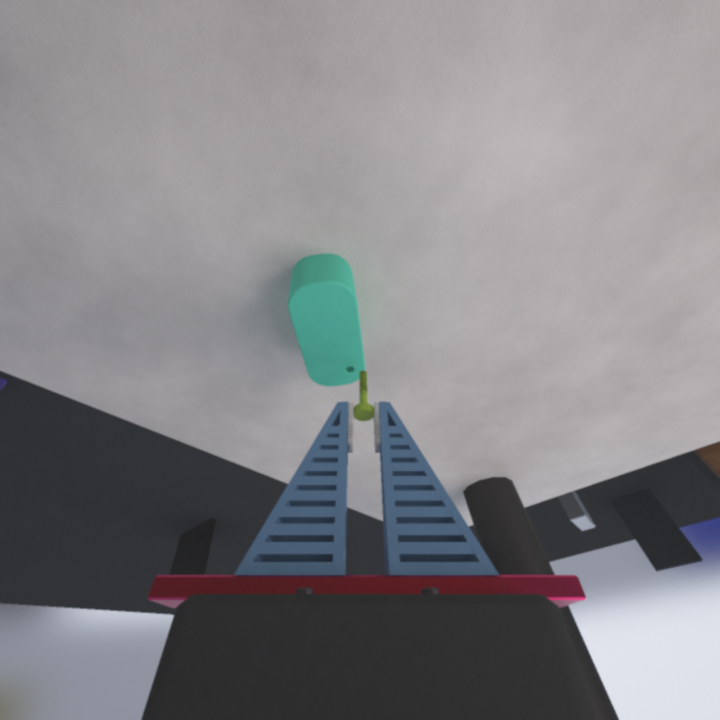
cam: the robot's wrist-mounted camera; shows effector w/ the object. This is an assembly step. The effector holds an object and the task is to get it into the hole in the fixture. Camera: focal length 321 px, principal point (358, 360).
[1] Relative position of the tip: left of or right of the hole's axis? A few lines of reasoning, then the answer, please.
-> Tip at (363, 372), hole at (350, 370)
Gap along the axis ≈ 7.4 mm
Pushed straight in, it lands at (361, 362)
Its miss has a component of 12.5 px right
Scale that way ≈ 1.89 px/mm
Offset = 12.5 / 1.89 = 6.6 mm
=> Right
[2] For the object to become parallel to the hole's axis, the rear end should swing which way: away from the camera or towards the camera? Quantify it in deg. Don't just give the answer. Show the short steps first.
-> If it were straight, the object would be seen about 46° from end-on
It's seen about 48° from end-on
Its rear end leans 48 - 46 = 2° away from the camera, so its tip points towards the camera
=> 2 deg towards
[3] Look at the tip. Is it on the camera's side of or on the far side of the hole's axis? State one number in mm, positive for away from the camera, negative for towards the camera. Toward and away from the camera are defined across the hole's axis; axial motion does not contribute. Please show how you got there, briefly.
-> Tip at (363, 372), hole at (350, 370)
Gap along the axis ≈ 7.4 mm
Pushed straight in, it lands at (361, 362)
Its miss has a component of 6.4 px towards the camera
Scale that way ≈ 1.34 px/mm
Offset = 6.4 / 1.34 = 4.8 mm
=> -4.8
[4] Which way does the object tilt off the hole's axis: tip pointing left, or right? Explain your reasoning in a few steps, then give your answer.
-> Tip at (363, 372)
20 mm back along its center line: (363, 404)
If it were straight, that would be at (367, 403)
The difference has a component of 4.0 px left
At about 2.16 px/mm, that's 4.0 / 2.16 = 1.9 mm
Its rear end leans asin(1.9 / 20) = 5° that way, so its tip points right
=> Right
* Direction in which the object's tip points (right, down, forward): [0.00, -0.72, 0.70]
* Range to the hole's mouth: 17.1 cm
